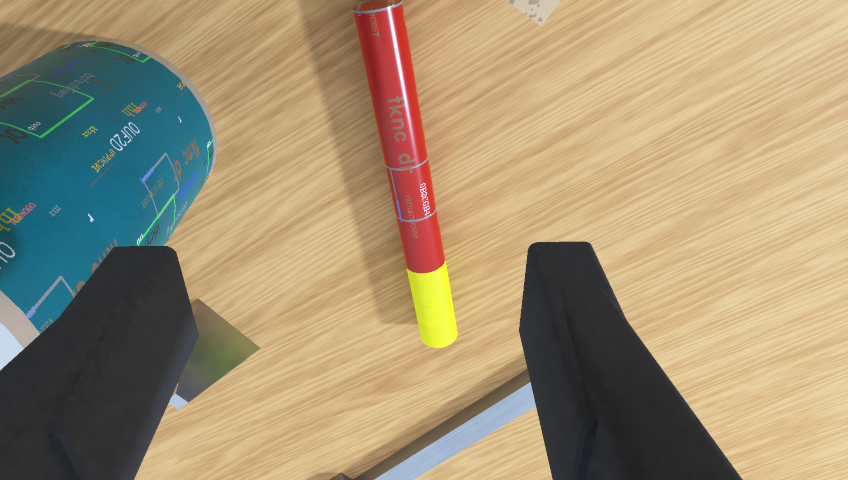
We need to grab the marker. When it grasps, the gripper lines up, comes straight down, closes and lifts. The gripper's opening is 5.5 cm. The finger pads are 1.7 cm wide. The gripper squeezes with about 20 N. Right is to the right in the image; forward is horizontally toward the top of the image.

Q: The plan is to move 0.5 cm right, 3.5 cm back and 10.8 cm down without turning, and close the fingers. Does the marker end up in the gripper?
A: No

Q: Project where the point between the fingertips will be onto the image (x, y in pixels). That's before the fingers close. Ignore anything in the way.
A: [402, 182]

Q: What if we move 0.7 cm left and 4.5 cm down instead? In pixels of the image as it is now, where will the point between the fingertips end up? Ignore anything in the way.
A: [341, 172]

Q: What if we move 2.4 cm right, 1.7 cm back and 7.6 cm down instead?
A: [463, 177]
